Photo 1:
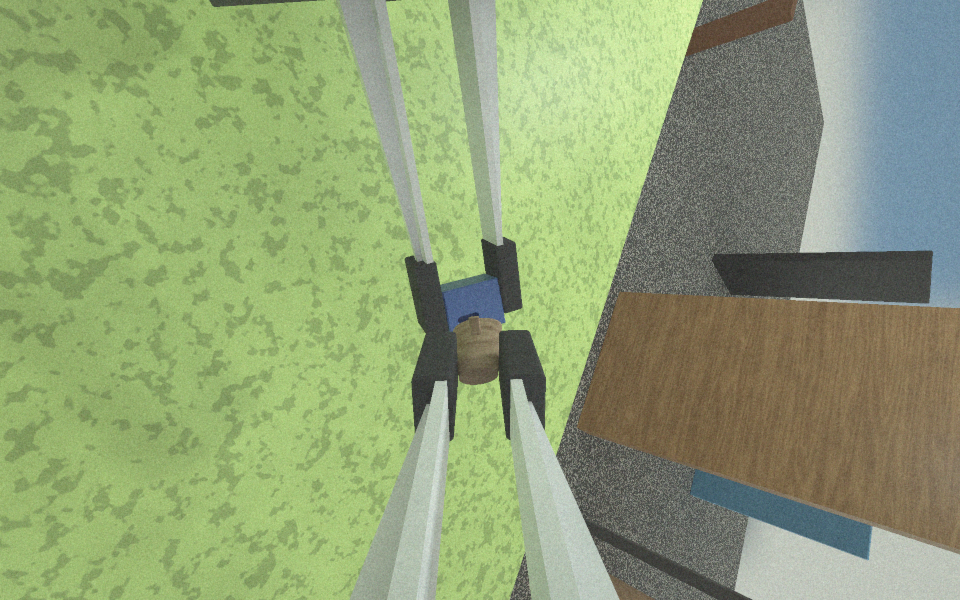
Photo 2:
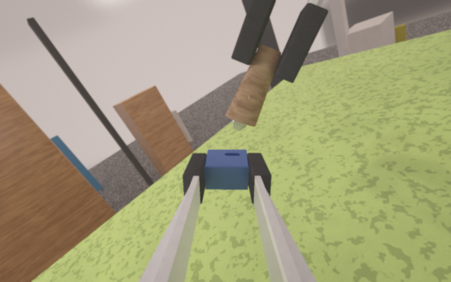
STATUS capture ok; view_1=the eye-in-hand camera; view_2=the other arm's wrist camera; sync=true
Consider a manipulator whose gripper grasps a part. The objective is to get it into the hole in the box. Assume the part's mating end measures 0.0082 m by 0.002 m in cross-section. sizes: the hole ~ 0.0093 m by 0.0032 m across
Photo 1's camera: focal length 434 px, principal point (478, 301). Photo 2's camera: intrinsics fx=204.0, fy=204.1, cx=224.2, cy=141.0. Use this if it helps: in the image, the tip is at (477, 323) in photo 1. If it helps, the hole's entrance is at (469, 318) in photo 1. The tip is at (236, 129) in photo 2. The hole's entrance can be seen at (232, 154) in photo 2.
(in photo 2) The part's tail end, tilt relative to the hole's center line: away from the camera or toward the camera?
away
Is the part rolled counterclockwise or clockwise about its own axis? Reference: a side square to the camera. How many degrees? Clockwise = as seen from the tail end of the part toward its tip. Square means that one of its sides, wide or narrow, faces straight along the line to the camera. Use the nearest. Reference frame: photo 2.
Can't tell exactly from this view: somewhere between 7° clockwise and 25° counterclockwise. A closer look or another angle would help.
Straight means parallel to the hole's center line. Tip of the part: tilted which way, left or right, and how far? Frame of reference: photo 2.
21° to the left
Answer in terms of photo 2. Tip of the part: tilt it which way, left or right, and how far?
21° to the right
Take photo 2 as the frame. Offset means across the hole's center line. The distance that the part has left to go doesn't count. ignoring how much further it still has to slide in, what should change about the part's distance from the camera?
make it farther
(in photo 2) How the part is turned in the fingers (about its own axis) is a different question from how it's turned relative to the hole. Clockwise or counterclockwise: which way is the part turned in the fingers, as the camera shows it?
counterclockwise
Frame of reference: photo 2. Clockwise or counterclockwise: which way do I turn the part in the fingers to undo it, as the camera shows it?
clockwise
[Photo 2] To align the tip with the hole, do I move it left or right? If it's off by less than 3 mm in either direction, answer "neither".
neither
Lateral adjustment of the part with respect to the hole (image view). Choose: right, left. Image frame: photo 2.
Left
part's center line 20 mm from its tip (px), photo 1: (477, 343)
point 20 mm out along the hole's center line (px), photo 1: (487, 329)
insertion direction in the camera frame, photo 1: [-0.35, -0.17, 0.92]
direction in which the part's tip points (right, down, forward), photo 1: [-0.01, -0.28, 0.96]
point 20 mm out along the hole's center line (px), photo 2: (232, 122)
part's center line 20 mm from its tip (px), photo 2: (251, 95)
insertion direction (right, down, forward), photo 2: [0.01, 0.90, 0.45]
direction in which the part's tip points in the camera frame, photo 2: [-0.34, 0.85, 0.39]
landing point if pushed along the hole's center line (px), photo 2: (236, 156)
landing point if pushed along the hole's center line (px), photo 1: (462, 314)
